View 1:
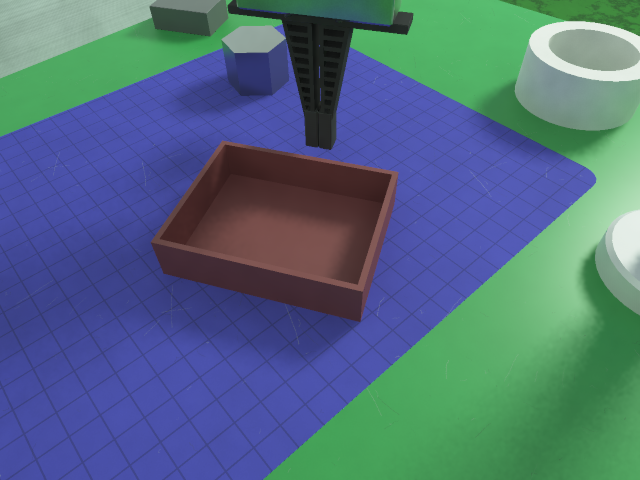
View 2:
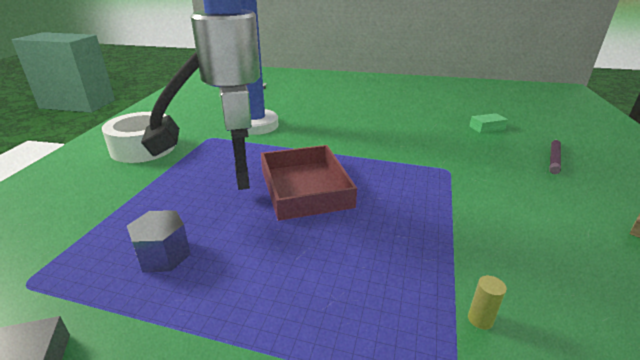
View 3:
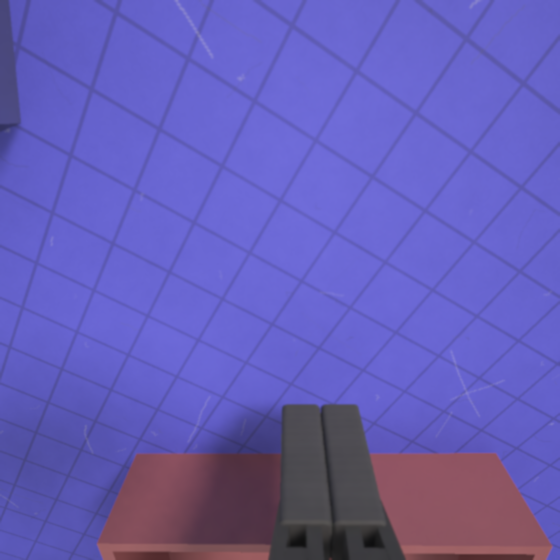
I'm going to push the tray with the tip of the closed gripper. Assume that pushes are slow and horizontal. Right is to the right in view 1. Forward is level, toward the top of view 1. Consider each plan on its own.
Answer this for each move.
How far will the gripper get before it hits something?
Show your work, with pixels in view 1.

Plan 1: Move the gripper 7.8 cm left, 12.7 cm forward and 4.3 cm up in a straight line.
Path of the gripper's tip: (321, 142) to (235, 20)
Height above the table: 1.9 cm to 6.2 cm
Nothing is in the way.
Answer: All the way

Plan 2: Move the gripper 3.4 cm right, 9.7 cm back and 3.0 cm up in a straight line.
Path of the gripper's tip: (321, 142) to (374, 196)
Height above the table: 1.9 cm to 4.9 cm
After 3.6 cm, a finger hits the tray at (330, 163).
Answer: About 3.6 cm

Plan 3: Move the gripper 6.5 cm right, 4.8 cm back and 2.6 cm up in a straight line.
Path of the gripper's tip: (321, 142) to (412, 152)
Height above the table: 1.9 cm to 4.5 cm
Nothing is in the way.
Answer: All the way
